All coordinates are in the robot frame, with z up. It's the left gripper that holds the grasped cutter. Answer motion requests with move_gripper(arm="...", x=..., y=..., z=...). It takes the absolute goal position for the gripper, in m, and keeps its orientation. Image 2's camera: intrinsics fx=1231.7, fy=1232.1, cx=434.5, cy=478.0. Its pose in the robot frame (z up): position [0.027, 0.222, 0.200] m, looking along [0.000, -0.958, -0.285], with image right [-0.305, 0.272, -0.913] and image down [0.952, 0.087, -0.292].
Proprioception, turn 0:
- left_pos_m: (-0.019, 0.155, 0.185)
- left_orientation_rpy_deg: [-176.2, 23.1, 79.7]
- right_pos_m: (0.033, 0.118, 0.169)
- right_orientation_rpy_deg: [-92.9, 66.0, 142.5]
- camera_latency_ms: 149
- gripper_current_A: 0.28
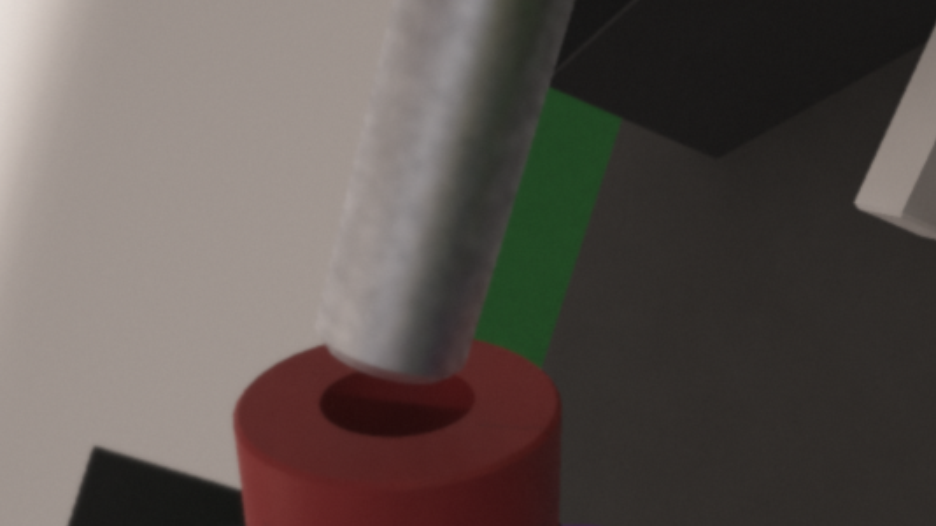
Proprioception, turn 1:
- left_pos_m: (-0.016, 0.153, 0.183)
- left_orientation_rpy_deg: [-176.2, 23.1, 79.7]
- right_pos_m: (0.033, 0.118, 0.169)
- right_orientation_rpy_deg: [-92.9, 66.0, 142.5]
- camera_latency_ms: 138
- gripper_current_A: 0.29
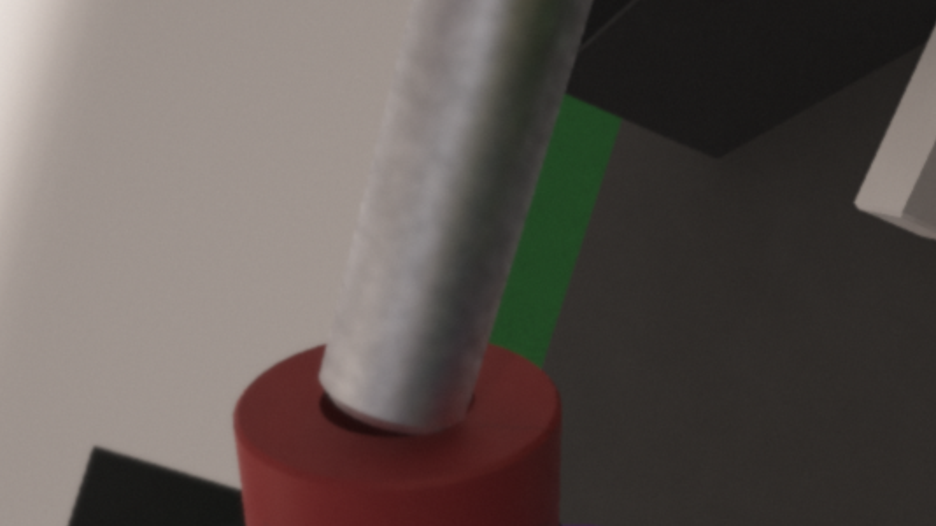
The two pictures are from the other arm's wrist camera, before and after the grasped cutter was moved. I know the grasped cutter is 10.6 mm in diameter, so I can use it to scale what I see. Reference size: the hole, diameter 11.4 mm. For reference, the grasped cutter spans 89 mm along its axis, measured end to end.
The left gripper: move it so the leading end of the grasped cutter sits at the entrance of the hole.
move_gripper(arm="left", x=-0.017, y=0.149, z=0.182)
